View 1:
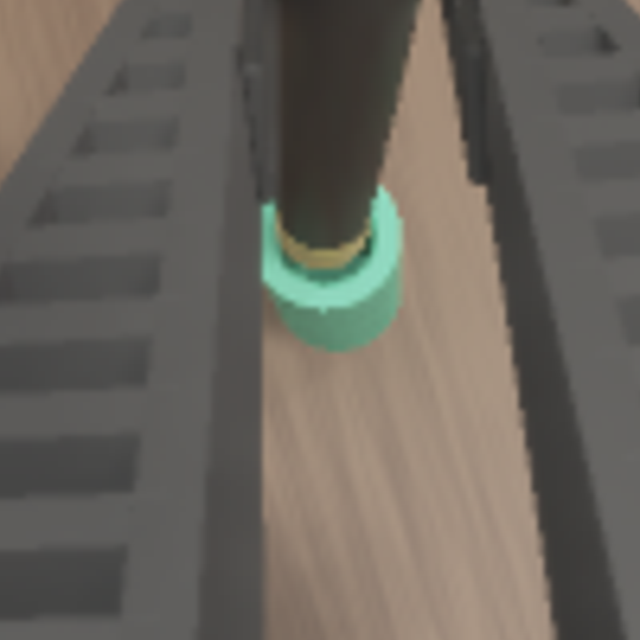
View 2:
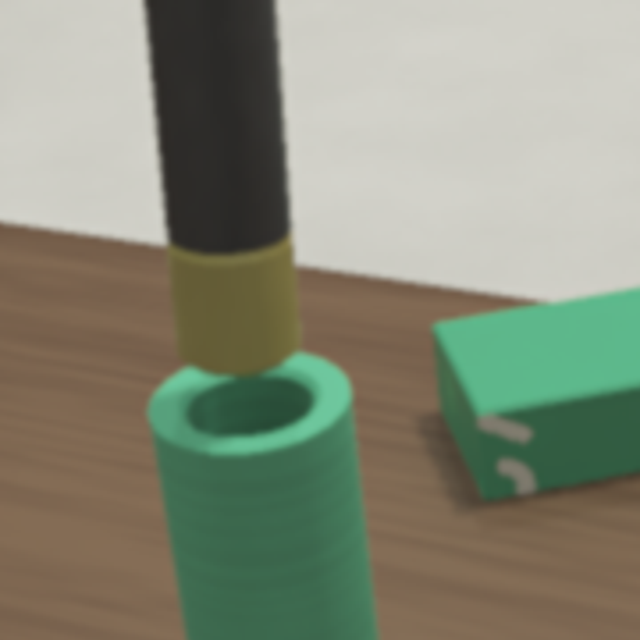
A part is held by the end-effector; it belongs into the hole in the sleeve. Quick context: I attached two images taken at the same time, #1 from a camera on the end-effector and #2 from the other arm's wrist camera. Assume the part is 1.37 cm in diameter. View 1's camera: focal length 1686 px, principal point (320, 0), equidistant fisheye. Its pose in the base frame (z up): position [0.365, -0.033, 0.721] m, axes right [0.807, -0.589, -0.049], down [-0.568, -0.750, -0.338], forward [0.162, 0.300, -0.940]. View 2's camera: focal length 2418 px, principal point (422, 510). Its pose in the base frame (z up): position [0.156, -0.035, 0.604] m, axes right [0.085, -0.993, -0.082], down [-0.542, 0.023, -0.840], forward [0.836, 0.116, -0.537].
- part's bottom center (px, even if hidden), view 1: (321, 225)
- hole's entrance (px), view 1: (325, 235)
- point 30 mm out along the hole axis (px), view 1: (315, 189)
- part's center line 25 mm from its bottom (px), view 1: (326, 185)
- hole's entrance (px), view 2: (249, 400)
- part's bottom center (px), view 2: (239, 354)
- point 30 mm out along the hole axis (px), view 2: (214, 152)
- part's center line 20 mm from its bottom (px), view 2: (225, 183)
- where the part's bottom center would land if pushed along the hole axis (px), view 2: (245, 400)
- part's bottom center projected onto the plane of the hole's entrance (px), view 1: (323, 233)
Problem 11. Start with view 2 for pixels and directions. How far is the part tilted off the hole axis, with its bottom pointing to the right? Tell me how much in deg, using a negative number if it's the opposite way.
-3
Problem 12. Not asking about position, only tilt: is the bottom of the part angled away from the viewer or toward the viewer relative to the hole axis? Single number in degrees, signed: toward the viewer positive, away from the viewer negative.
3
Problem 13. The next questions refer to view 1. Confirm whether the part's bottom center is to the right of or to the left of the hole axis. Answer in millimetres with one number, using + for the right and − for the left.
-0.3
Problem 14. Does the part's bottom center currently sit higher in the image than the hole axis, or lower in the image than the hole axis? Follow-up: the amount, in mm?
0.2 mm higher
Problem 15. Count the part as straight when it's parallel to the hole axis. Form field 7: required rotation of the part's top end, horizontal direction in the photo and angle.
Left, 4°
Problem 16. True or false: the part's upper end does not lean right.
false
